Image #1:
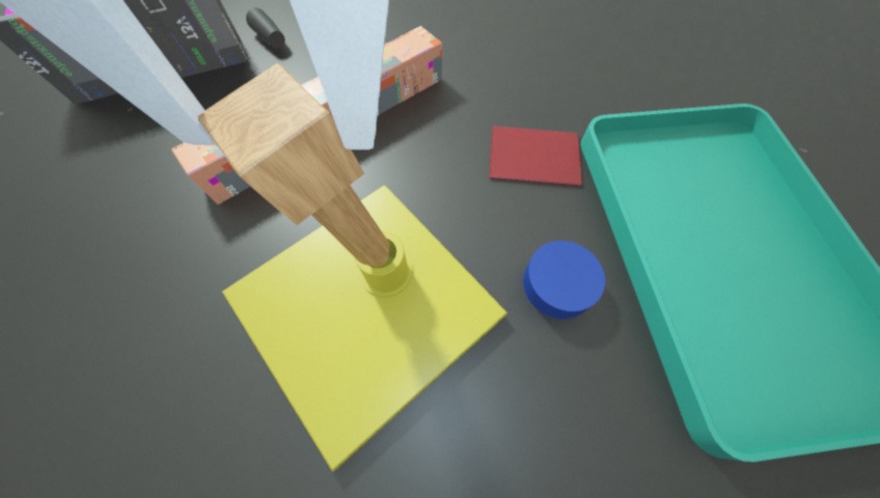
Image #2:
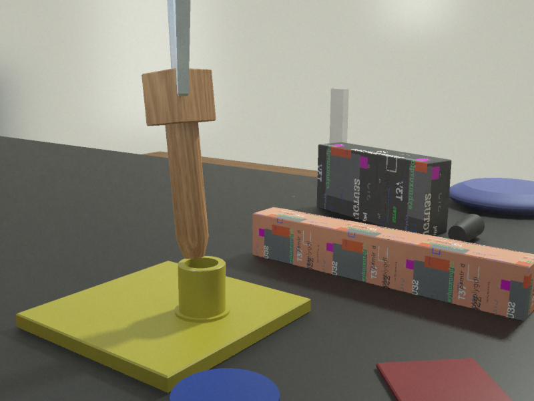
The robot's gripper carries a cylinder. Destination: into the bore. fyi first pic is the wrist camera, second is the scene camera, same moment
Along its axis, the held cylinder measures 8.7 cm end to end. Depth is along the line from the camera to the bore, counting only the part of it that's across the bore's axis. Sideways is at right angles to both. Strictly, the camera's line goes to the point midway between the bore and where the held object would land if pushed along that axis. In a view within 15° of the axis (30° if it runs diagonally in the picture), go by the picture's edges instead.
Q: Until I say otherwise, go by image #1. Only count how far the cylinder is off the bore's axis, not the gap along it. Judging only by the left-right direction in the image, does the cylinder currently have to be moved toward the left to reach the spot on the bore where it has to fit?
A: No
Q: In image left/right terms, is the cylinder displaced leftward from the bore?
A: Yes
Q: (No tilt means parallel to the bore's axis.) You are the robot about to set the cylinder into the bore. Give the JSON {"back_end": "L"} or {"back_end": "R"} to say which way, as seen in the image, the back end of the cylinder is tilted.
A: {"back_end": "L"}
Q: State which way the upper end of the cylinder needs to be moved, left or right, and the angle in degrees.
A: Right, 8 degrees
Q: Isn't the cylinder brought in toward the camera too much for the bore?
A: Yes
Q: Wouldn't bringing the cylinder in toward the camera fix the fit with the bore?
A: No
